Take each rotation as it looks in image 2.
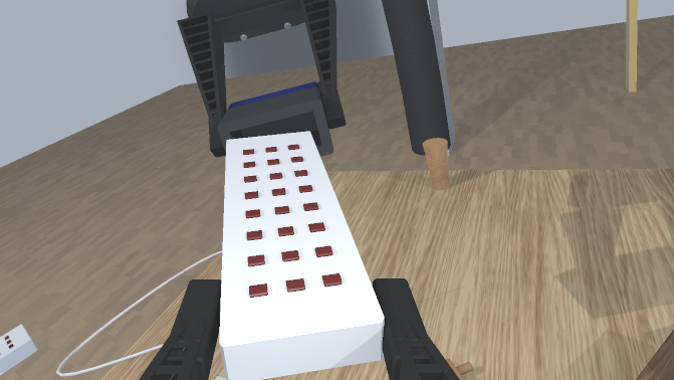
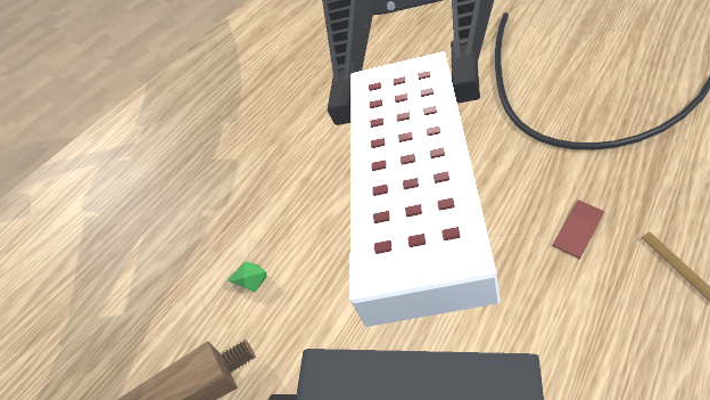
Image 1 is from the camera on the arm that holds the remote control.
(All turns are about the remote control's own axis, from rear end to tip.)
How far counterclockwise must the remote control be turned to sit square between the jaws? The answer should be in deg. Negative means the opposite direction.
+3
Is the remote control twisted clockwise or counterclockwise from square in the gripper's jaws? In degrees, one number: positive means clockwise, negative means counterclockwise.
+3
